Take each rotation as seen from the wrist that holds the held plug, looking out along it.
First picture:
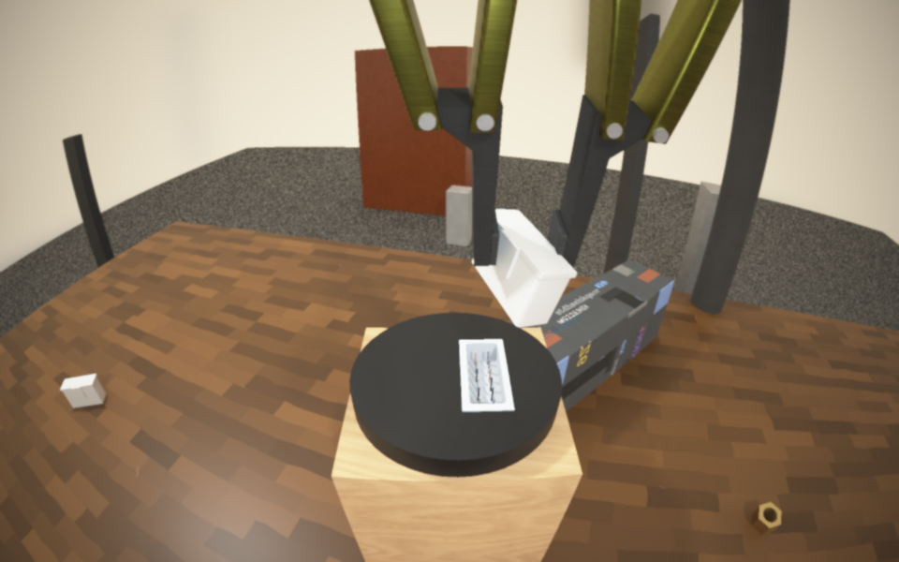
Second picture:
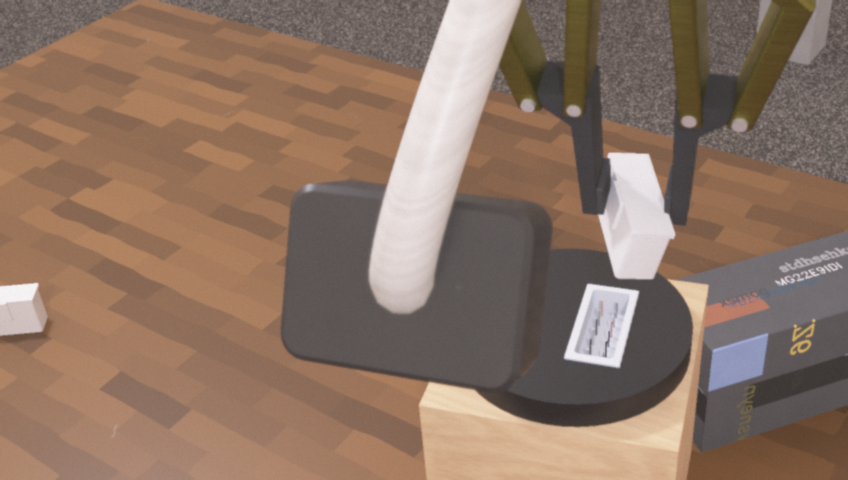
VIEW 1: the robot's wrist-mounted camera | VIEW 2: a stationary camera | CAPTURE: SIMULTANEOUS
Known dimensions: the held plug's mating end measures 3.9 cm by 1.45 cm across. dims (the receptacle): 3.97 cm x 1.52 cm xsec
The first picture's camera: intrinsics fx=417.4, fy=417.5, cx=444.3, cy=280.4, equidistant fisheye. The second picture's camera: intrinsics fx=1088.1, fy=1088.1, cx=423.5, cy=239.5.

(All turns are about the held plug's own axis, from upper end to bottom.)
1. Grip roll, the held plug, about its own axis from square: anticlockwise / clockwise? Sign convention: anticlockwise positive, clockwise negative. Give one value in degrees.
+22
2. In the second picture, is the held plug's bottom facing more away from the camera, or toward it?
Away
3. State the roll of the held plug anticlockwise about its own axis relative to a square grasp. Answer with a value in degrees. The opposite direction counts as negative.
+22
